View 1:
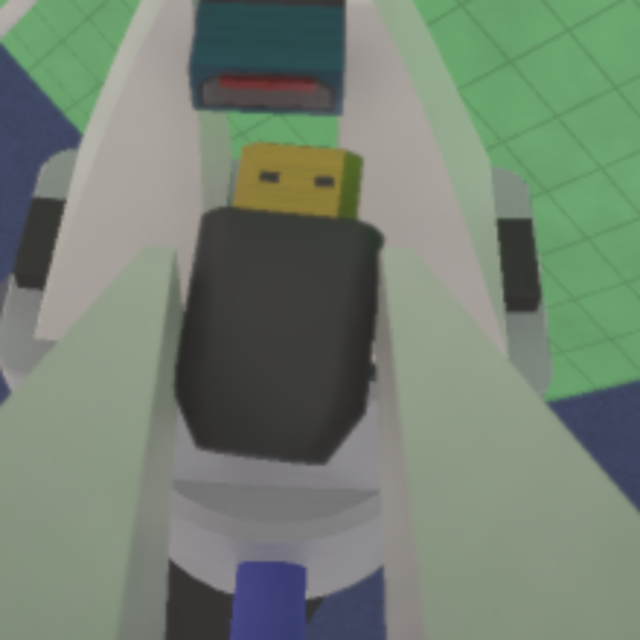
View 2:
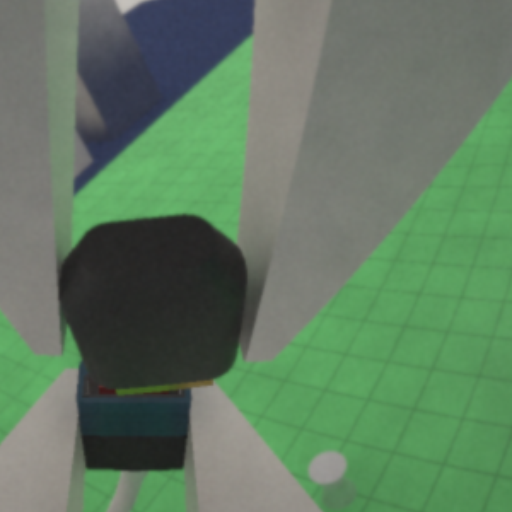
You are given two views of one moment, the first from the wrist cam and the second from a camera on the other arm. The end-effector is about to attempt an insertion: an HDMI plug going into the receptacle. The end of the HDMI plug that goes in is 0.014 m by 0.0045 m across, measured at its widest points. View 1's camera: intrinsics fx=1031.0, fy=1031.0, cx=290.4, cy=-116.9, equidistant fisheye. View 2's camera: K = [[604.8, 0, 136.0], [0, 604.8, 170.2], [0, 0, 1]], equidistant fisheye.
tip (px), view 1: (303, 151)
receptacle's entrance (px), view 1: (266, 91)
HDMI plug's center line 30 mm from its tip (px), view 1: (267, 410)
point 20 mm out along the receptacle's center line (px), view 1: (253, 237)
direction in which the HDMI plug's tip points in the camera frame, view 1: [0.13, -0.80, 0.59]
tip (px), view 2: (164, 377)
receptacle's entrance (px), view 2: (133, 381)
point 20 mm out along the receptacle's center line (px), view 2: (132, 293)
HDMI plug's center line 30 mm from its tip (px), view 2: (150, 271)
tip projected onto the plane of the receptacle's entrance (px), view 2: (163, 399)
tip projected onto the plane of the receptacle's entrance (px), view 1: (305, 112)

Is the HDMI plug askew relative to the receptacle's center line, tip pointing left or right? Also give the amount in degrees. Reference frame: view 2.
right, 4 deg

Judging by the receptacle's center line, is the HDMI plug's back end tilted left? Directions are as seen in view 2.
yes

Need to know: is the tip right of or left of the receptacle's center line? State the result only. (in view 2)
right

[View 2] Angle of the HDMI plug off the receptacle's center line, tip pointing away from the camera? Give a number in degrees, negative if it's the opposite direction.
15

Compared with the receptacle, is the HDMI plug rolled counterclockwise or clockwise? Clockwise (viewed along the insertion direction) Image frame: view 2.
counterclockwise

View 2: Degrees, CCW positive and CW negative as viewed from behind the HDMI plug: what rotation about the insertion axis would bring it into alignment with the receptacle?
-3°

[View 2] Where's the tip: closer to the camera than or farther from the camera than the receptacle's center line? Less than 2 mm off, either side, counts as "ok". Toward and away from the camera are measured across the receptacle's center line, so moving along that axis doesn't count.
closer

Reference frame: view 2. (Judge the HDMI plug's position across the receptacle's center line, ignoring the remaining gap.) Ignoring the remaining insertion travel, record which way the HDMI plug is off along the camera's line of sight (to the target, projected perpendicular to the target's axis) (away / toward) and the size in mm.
Toward, 3.5 mm

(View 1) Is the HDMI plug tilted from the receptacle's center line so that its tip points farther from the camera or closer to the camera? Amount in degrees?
closer, 15 deg
